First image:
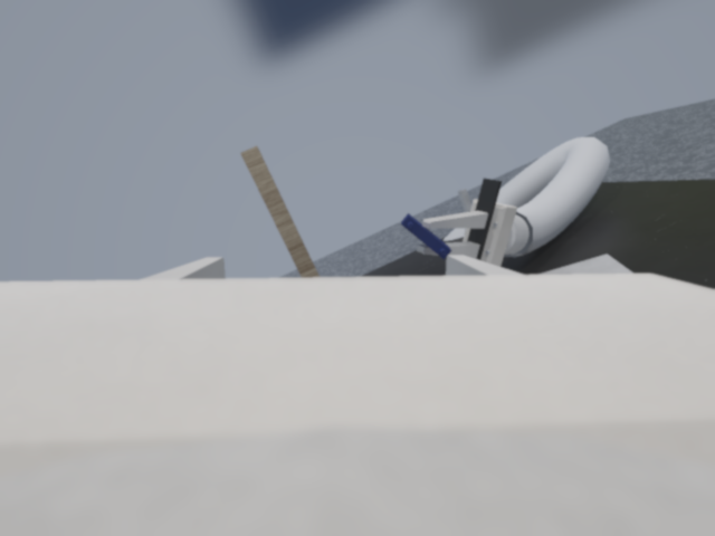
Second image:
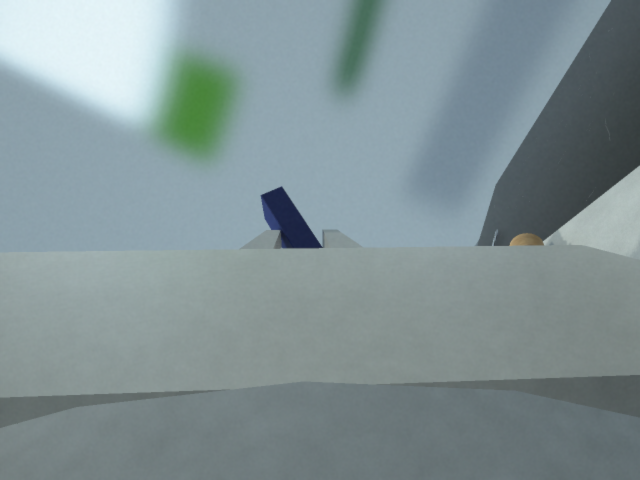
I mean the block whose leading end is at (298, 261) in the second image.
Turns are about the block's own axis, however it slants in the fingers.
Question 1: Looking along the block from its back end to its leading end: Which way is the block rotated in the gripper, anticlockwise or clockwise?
anticlockwise

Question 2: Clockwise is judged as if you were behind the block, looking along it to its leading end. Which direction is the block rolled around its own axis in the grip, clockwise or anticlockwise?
anticlockwise

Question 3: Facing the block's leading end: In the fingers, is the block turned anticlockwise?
no
